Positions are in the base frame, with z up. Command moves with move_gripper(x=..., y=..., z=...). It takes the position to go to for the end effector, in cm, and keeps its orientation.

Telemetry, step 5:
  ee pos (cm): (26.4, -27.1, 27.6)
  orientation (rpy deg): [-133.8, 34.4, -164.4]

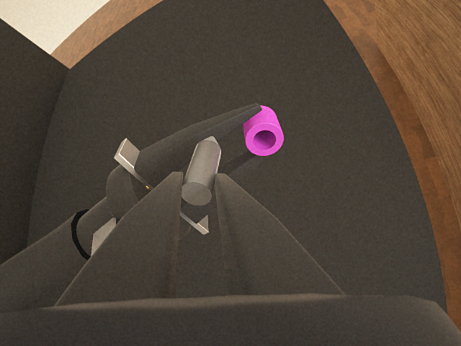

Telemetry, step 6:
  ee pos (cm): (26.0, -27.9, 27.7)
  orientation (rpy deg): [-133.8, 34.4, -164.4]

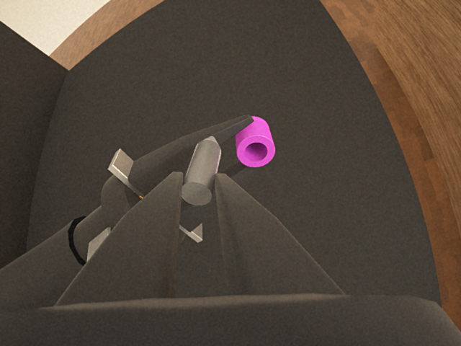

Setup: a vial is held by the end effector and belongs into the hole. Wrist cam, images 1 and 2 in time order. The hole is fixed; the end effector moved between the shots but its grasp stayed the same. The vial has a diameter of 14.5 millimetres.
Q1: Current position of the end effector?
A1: (26.0, -27.9, 27.7)
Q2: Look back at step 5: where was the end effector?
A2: (26.4, -27.1, 27.6)
